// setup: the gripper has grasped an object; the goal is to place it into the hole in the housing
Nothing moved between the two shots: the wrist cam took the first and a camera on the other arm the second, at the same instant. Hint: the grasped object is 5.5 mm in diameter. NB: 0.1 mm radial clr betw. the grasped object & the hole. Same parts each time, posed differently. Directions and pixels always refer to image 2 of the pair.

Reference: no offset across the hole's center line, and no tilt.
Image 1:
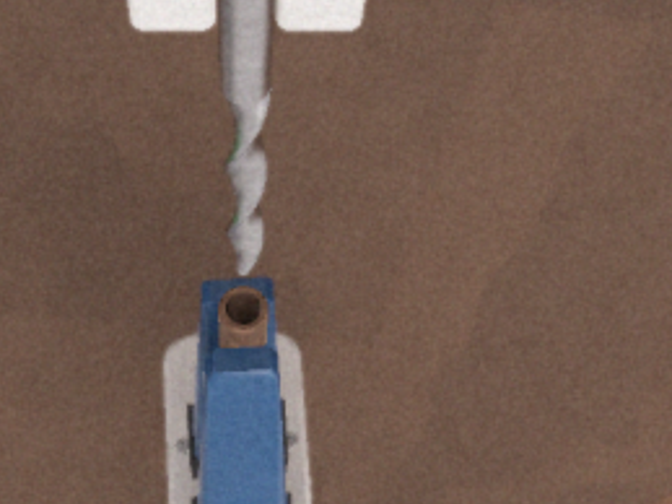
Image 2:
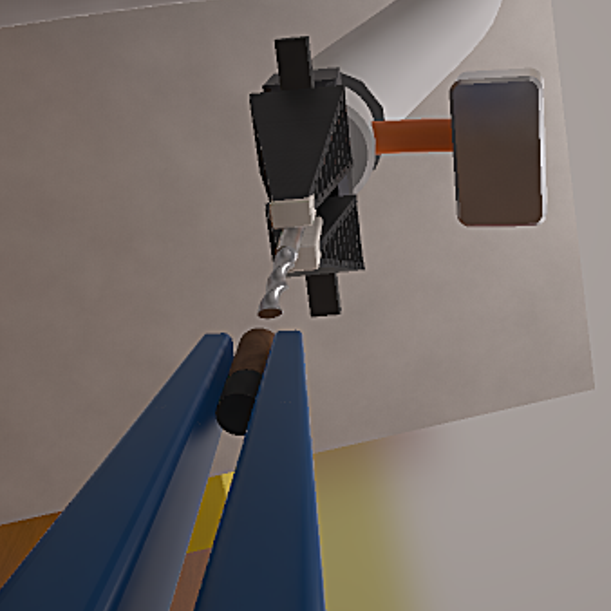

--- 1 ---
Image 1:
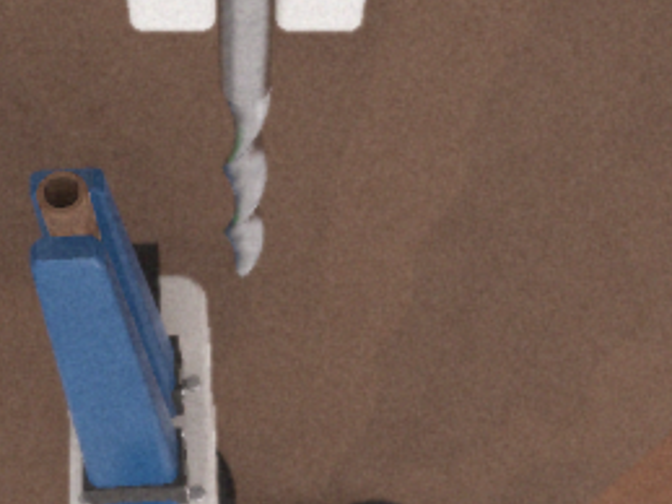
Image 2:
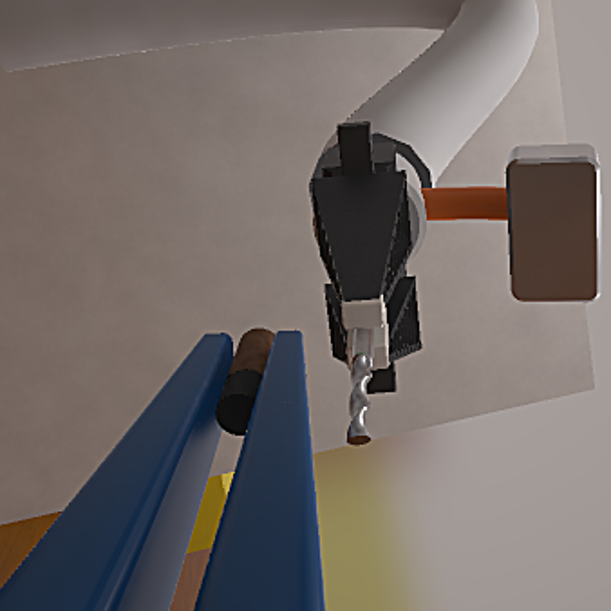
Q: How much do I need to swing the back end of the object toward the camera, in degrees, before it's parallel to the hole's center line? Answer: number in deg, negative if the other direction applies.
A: 0

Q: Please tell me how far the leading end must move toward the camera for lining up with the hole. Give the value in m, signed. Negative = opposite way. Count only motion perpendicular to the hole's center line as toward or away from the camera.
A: 0.0243

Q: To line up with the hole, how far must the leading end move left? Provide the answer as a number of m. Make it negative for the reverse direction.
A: 0.0233

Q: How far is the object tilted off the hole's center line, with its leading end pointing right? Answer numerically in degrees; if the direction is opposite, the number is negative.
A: 0

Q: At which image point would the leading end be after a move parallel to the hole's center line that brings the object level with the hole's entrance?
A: [358, 463]

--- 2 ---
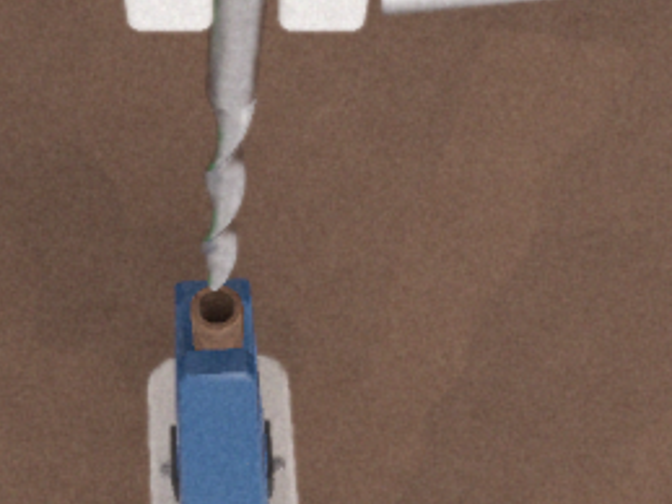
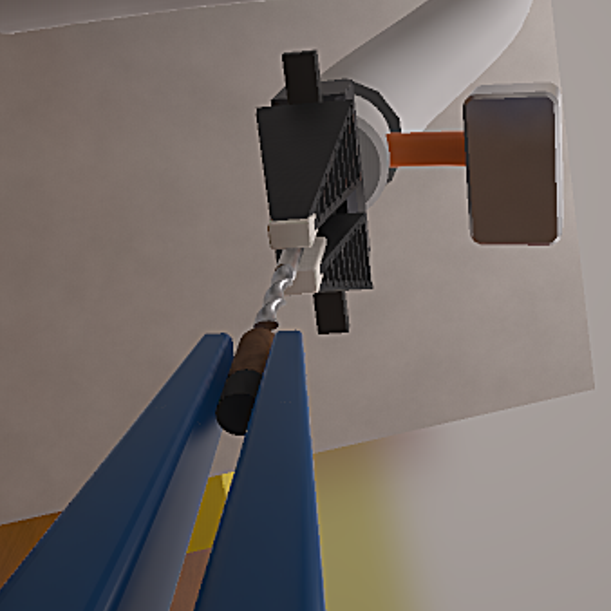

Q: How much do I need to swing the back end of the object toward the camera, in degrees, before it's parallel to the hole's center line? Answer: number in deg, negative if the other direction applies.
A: 4

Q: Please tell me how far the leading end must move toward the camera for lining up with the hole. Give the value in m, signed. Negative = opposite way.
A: 0.0000

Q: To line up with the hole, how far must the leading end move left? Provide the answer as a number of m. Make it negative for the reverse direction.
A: 0.0000

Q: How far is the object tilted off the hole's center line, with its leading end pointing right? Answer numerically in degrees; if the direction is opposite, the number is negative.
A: -1

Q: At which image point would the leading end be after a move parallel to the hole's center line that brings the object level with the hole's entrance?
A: [260, 346]

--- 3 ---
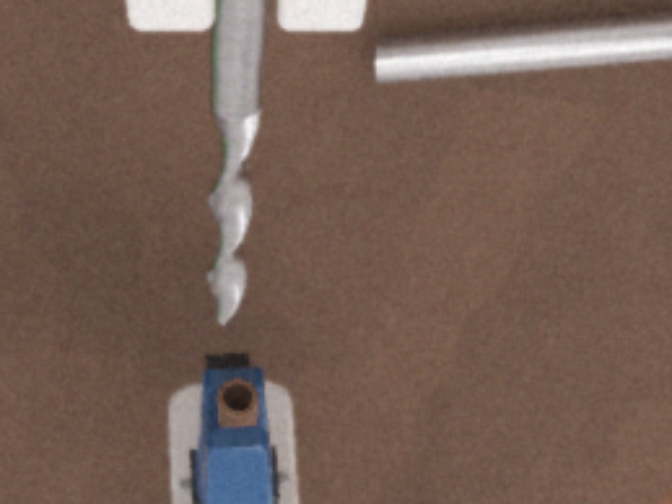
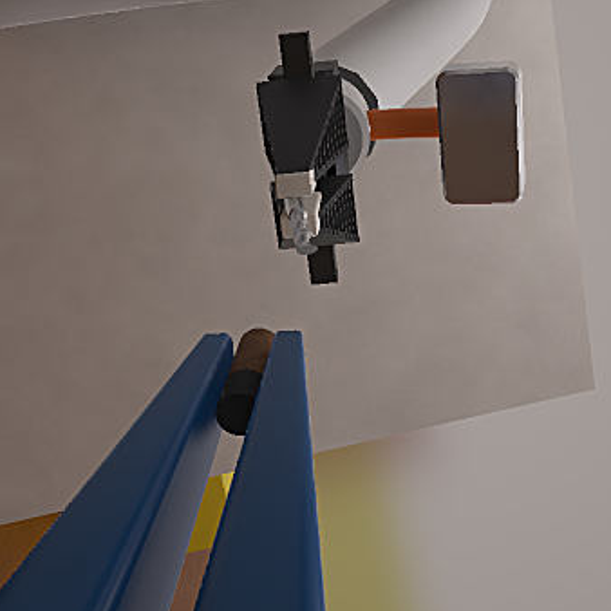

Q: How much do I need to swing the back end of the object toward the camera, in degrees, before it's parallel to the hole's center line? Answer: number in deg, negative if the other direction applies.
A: 6

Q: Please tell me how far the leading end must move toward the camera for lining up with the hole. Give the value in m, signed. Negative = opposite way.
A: -0.0037

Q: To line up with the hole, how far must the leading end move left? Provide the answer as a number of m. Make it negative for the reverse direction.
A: 0.0048

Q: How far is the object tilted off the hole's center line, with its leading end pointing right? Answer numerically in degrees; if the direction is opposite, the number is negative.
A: 8

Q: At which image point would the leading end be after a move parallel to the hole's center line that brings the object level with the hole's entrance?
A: [287, 335]
